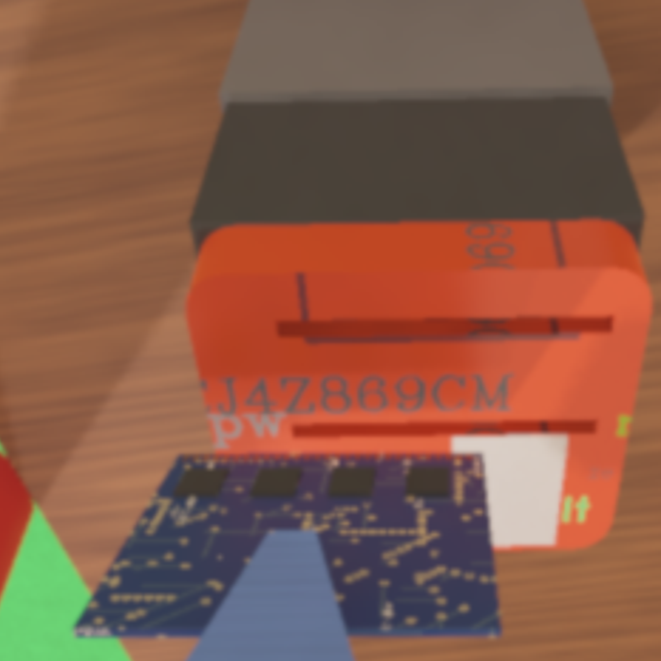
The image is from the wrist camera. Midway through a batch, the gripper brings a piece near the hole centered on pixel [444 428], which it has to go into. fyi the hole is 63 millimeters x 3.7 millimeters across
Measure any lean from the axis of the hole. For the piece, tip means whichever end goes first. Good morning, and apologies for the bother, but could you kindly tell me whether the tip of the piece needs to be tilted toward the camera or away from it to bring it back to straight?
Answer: Toward
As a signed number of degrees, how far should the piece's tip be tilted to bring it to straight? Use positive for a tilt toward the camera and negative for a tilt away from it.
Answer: +17°
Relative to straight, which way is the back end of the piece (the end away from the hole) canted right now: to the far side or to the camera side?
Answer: Camera side
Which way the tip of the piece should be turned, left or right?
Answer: It should be turned to the left.
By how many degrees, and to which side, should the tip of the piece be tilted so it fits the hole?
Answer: 2° to the left
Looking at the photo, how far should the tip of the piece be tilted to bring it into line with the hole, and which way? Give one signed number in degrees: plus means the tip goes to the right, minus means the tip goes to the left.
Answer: -2°
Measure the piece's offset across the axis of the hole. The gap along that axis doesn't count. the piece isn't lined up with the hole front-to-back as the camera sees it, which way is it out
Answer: back, away from the camera
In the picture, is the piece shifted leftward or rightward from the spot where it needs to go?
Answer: It's shifted leftward.
